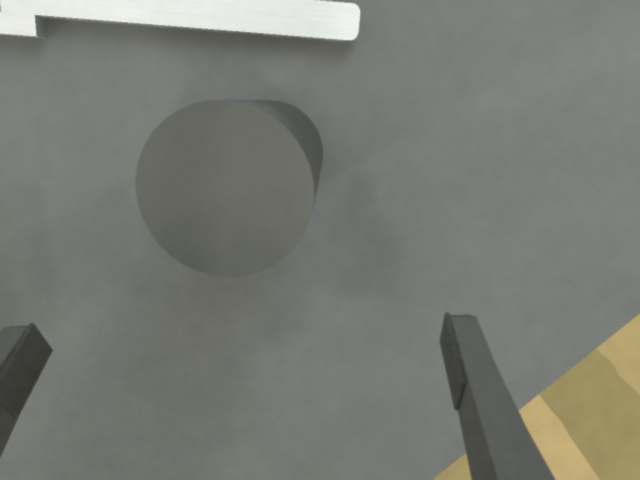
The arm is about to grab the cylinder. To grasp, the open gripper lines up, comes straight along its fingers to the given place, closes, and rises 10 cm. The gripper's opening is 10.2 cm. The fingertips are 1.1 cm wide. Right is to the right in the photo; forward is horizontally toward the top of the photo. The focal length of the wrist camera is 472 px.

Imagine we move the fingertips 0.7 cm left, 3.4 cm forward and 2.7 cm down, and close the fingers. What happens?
It's held firmly, and lifts cleanly.

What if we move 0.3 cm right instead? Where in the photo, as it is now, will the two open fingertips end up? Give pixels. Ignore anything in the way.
(56, 336) and (455, 327)

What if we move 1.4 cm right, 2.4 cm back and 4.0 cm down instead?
(162, 343) and (453, 337)

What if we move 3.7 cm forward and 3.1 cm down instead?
(84, 175) and (427, 162)
